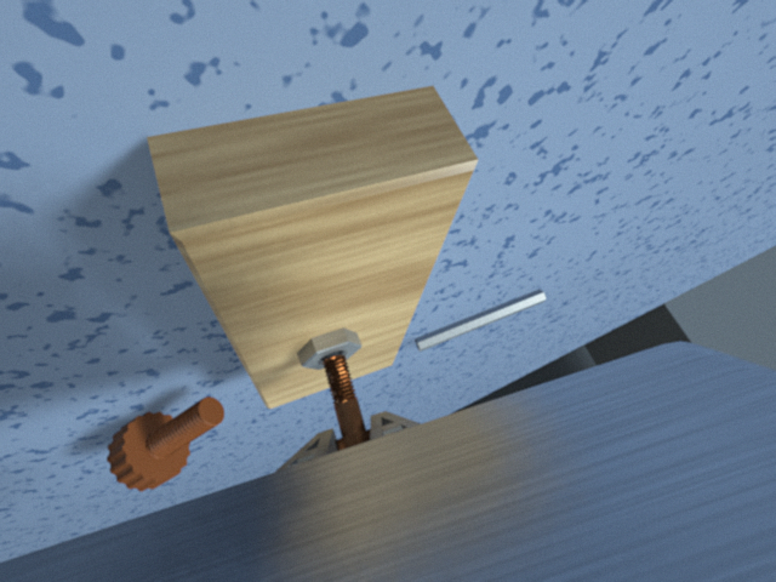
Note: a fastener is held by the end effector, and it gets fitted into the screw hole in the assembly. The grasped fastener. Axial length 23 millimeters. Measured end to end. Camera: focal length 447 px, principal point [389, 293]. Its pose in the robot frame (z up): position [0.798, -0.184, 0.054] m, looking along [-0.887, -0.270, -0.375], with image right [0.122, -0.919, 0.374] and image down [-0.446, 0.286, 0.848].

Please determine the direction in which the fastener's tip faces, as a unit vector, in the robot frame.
[0.07, -0.07, -1.00]
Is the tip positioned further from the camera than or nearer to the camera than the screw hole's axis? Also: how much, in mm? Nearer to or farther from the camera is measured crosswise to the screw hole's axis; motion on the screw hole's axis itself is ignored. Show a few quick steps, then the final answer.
Tip at [333, 358], screw hole at [332, 357]
Gap along the axis ≈ 0.4 mm
Pushed straight in, it lands at [333, 357]
Its miss has a component of 0.1 px further from the camera
Scale that way ≈ 1.23 px/mm
Offset = 0.1 / 1.23 = 0.1 mm
Final answer: 0.1 mm further
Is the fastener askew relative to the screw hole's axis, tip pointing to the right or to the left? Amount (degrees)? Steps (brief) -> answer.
Tip at [333, 358]
20 mm back along its center line: [356, 442]
If it were straight, that would be at [363, 439]
The difference has a component of 7.3 px to the left
At about 4.49 px/mm, that's 7.3 / 4.49 = 1.6 mm
Its back end leans asin(1.6 / 20) = 5° that way, so its tip points to the right
Final answer: 5° right
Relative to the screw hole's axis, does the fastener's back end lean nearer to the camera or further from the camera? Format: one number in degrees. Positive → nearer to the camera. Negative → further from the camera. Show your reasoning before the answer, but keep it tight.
If it were straight, the fastener would be seen about 73° from end-on
It's seen about 76° from end-on
Its back end leans 76 - 73 = 3° further from the camera, so its tip points nearer to the camera
Final answer: -3
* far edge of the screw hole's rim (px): [334, 360]
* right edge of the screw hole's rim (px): [345, 352]
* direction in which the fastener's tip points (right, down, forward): [-0.30, -0.89, 0.33]
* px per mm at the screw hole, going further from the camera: 1.2
